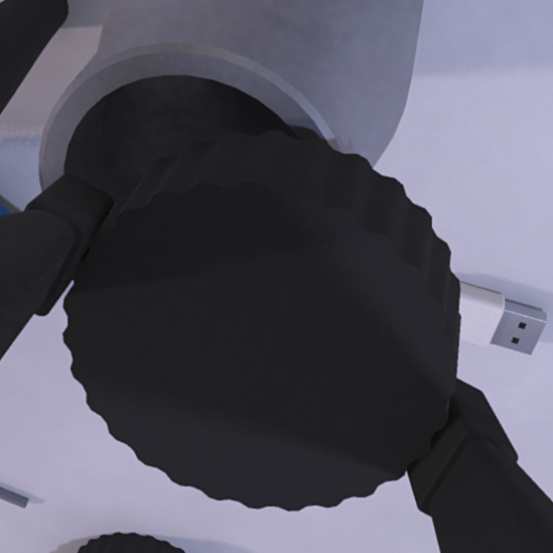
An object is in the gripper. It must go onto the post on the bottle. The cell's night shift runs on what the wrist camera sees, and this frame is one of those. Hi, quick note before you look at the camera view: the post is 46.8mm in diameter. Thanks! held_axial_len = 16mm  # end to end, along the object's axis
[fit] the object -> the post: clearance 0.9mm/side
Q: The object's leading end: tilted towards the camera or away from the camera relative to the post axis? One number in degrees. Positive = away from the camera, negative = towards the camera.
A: 1

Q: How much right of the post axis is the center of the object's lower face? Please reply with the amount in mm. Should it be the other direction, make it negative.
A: 16.8

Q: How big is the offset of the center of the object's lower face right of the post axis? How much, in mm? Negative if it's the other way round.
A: 16.8

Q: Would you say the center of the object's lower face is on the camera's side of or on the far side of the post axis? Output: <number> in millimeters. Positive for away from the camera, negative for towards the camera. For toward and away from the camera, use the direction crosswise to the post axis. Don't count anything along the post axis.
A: 8.8

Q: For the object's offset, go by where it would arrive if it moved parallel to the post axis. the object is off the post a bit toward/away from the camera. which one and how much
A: away, 8.8 mm

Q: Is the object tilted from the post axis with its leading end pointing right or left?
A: Right

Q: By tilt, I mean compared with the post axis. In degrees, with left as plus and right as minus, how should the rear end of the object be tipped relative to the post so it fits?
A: -2°

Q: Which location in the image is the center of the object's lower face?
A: (274, 299)

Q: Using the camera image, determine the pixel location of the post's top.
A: (190, 198)

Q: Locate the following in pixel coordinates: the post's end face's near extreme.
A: (236, 64)

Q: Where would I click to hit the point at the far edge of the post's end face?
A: (151, 312)

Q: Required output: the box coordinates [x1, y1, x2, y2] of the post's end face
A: [42, 52, 344, 324]

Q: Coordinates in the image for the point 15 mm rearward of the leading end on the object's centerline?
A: (253, 359)

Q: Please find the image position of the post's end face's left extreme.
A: (45, 142)

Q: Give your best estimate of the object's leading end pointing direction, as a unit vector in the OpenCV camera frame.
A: [0.21, -0.50, 0.84]

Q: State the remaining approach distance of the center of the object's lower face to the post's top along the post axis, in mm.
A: 3.6 mm

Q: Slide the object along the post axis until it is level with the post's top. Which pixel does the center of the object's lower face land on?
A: (278, 285)

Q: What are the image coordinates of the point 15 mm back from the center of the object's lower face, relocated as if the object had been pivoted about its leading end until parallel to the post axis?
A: (255, 362)
